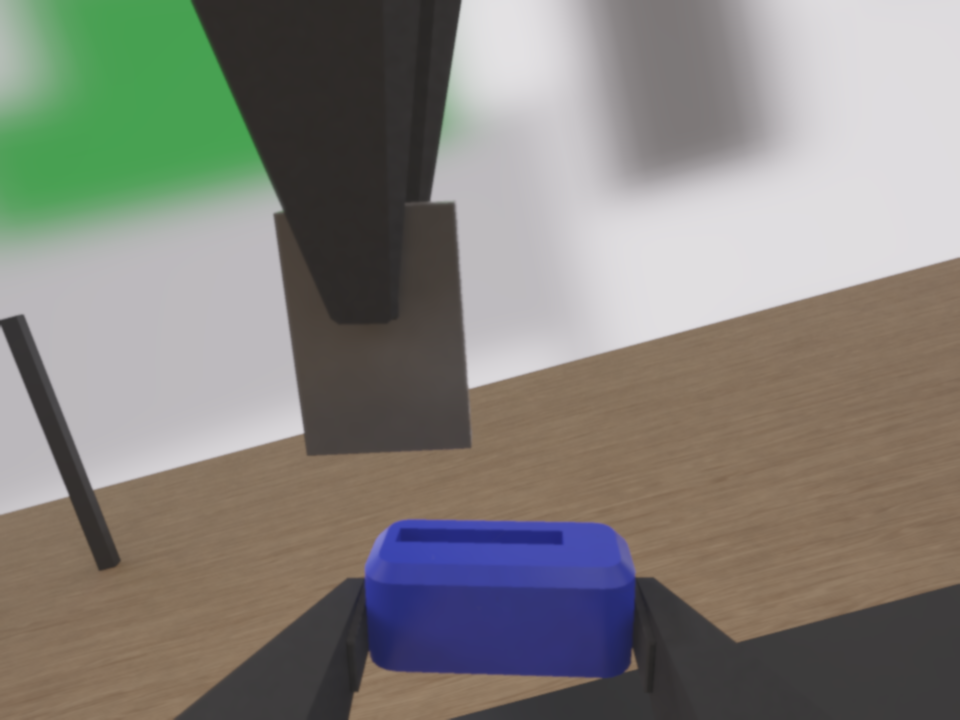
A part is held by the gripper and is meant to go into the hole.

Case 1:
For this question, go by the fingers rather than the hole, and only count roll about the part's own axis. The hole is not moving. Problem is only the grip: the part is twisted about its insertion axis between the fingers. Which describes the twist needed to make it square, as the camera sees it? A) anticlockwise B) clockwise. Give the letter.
B
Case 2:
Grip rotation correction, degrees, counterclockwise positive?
-8°
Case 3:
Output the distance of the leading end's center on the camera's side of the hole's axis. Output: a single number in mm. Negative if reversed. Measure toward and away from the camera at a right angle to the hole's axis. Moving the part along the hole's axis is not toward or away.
-3.2
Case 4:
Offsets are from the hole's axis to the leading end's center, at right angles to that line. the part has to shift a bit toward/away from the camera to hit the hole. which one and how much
toward, 3.2 mm
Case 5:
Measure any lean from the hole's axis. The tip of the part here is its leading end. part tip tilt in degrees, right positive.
3
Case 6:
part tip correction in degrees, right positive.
-3
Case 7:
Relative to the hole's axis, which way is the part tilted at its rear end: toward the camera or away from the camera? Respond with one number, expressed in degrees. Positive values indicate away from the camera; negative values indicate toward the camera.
-3
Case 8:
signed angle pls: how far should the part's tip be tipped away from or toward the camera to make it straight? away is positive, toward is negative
-3°
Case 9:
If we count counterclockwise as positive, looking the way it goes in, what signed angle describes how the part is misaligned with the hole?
2°
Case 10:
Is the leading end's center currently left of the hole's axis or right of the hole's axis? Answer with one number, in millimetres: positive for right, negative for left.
-15.4
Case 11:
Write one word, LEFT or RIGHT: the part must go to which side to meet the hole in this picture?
RIGHT
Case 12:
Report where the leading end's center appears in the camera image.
[390, 447]
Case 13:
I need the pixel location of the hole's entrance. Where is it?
[479, 536]
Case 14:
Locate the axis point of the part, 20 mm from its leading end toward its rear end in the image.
[379, 338]
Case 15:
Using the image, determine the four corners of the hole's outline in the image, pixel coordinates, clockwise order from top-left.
[400, 527], [562, 530], [564, 544], [395, 541]
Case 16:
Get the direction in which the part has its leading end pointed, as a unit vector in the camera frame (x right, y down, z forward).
[0.06, 0.96, 0.29]
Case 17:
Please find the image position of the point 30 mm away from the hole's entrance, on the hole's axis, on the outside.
[477, 373]
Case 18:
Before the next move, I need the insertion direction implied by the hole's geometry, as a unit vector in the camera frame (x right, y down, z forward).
[0.01, 0.97, 0.23]
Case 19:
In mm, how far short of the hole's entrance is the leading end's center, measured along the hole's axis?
16.2 mm
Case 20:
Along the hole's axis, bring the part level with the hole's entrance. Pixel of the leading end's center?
[394, 531]
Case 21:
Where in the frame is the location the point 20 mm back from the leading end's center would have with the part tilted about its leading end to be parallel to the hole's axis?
[385, 336]
